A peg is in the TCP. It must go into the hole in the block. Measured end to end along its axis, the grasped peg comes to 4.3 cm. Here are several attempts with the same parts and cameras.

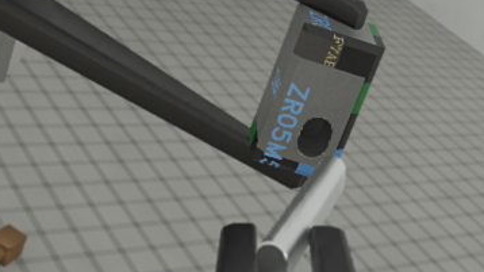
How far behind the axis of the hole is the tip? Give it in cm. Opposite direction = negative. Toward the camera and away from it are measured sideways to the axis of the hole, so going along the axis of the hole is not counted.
0.0

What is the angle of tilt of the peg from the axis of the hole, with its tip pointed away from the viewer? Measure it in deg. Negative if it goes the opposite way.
12

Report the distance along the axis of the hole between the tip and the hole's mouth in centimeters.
1.8 cm

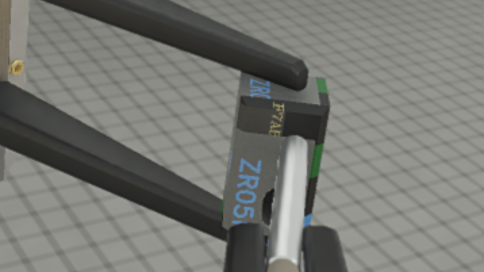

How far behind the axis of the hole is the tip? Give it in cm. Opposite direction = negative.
-1.5

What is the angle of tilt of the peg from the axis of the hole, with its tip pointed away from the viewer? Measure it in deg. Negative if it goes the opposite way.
1

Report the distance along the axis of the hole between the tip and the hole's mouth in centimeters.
0.5 cm

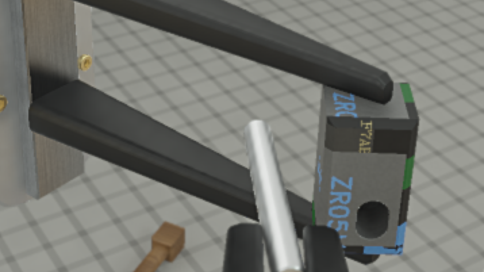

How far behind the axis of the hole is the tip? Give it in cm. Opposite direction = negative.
-2.3

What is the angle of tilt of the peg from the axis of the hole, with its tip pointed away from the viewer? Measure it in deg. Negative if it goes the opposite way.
-1

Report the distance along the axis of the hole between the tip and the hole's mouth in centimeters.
0.0 cm

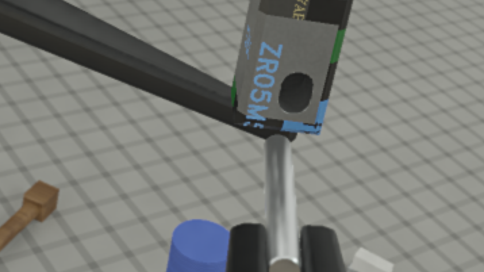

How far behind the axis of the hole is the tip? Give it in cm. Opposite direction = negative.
0.7

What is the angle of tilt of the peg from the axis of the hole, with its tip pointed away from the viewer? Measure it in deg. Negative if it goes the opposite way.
6

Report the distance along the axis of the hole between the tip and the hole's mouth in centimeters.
0.9 cm

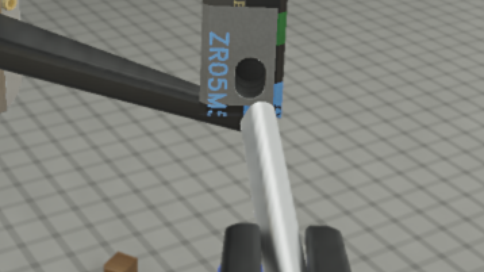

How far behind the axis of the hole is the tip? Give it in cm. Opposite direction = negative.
-0.2

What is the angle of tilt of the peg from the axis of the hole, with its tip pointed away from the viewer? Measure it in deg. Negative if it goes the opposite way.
-18

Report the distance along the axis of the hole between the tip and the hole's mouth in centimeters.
2.5 cm

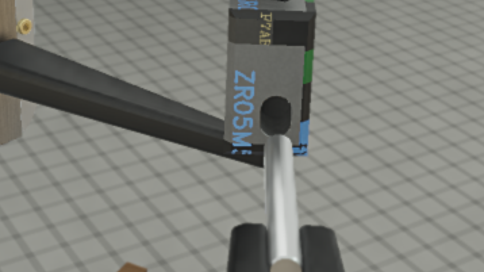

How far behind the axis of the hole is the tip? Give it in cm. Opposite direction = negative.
0.0

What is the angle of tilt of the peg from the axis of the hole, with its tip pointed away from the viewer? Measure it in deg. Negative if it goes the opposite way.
0

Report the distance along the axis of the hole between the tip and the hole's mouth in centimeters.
1.7 cm

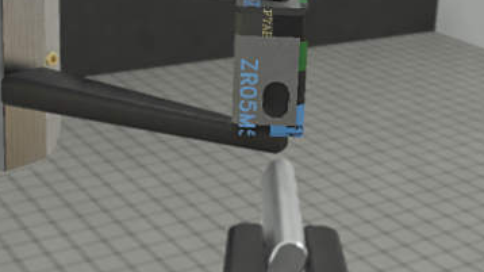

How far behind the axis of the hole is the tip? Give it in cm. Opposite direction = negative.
0.0

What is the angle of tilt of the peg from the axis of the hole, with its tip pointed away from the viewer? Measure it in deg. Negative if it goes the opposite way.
2

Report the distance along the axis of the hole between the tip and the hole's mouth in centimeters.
5.3 cm
